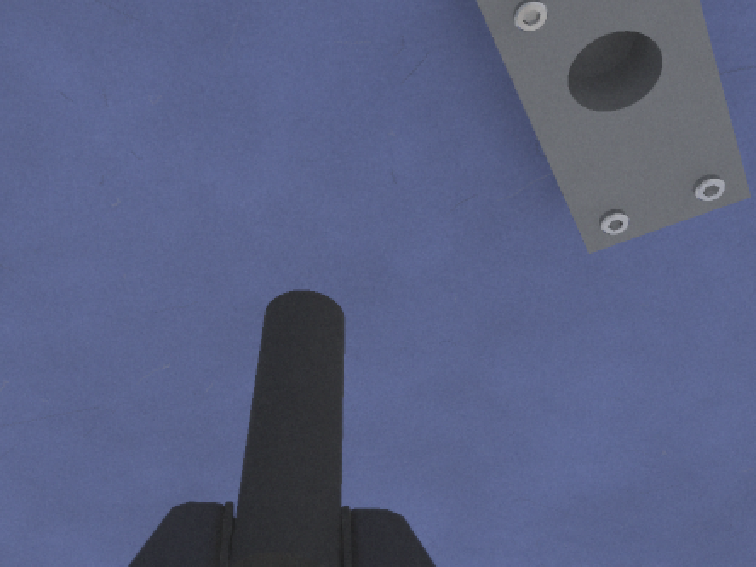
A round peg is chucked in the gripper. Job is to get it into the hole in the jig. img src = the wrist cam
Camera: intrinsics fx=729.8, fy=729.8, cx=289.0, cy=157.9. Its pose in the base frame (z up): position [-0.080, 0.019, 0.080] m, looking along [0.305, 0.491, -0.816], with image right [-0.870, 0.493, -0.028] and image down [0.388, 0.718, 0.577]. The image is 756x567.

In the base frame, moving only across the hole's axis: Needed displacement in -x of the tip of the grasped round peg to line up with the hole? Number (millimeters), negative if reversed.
52

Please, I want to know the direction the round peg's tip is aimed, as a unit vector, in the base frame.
[-0.04, 0.04, -1.00]

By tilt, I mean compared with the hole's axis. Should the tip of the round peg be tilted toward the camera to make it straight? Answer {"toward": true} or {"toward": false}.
{"toward": true}

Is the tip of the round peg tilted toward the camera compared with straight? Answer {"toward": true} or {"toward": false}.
{"toward": false}

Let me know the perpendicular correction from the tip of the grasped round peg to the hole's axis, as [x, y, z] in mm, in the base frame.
[-52.1, -4.5, 0.0]

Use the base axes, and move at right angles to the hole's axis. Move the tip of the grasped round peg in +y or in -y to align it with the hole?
-y

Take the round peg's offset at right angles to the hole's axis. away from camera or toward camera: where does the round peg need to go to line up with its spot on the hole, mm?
toward camera, 14 mm

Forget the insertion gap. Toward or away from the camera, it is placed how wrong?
Too far away from the camera

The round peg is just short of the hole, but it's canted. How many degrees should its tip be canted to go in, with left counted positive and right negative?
+2°

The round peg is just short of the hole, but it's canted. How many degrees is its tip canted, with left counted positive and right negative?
-2°

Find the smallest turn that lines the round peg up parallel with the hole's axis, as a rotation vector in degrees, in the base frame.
[-2, -2, 0]
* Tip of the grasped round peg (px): (304, 319)
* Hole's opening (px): (614, 72)
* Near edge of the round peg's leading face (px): (291, 291)
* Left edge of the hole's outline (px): (567, 84)
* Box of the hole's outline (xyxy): [567, 31, 662, 111]
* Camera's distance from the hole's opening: 11.3 cm
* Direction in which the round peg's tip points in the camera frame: [0.08, -0.56, 0.82]
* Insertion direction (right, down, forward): [0.03, -0.58, 0.82]
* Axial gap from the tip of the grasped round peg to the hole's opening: 20 mm
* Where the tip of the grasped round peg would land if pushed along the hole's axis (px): (305, 227)
